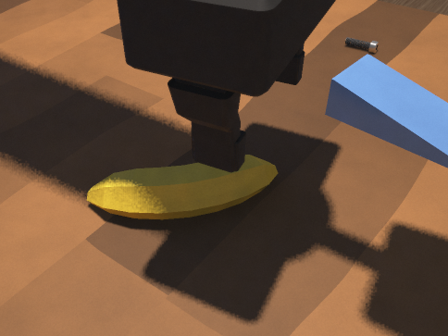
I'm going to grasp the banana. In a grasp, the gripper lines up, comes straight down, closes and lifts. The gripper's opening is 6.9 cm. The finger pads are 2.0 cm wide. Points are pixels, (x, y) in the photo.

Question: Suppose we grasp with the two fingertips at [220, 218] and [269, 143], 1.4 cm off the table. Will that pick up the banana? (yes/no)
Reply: no
